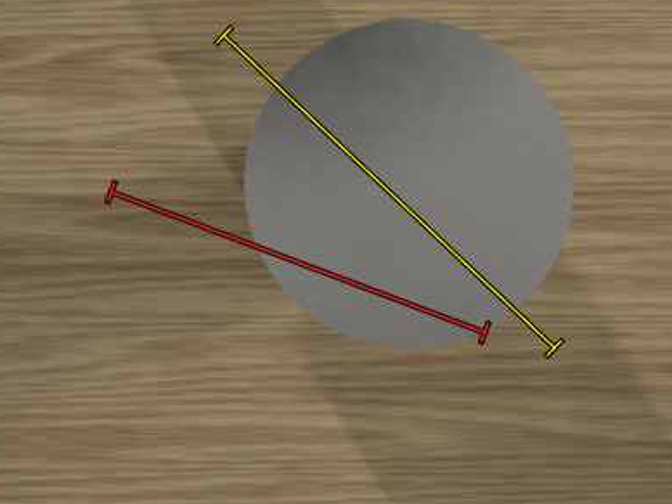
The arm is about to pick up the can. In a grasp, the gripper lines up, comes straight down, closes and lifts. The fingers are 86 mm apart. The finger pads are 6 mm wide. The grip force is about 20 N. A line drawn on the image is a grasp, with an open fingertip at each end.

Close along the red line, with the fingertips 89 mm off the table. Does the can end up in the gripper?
No
